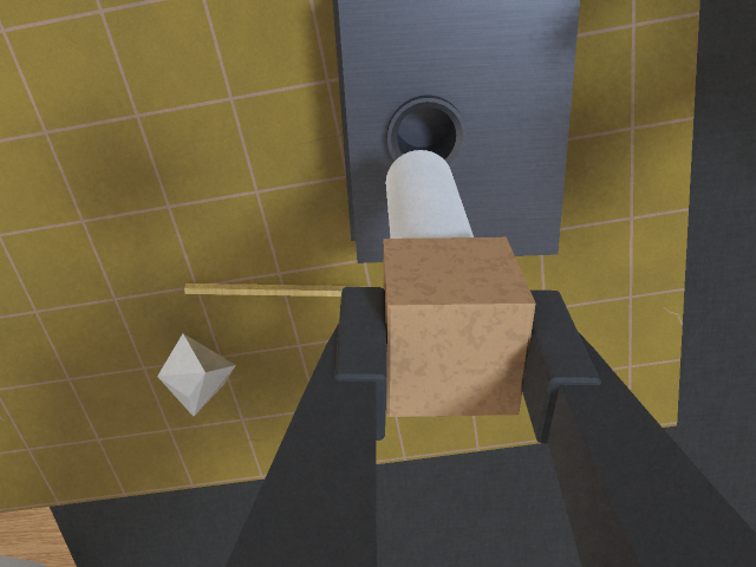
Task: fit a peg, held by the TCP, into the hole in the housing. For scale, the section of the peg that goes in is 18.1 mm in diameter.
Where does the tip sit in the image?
(419, 182)

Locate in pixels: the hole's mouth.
(427, 138)

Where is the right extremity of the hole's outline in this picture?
(456, 138)

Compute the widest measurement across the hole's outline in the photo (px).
61 px

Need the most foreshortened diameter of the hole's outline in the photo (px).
58 px

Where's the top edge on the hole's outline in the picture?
(428, 108)

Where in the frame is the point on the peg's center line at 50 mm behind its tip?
(438, 273)

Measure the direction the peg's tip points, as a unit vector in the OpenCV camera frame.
[-0.02, -0.51, 0.86]

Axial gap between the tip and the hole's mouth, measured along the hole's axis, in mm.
Hard to tell when looking along the axis: about 22 to 43 mm. A look from the side would settle it.

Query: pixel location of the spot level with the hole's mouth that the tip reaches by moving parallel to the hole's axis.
(413, 150)

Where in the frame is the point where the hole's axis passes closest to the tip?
(435, 169)

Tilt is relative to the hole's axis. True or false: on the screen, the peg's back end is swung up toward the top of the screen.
False

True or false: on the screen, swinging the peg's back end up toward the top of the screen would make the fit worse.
False

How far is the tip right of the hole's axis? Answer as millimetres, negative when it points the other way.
-4.2

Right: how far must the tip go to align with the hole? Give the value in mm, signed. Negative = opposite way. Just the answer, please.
4.2

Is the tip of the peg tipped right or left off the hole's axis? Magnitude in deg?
Left, 2°

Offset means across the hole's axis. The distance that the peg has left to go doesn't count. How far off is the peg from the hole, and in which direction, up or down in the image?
3.7 mm down

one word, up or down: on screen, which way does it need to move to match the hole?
up
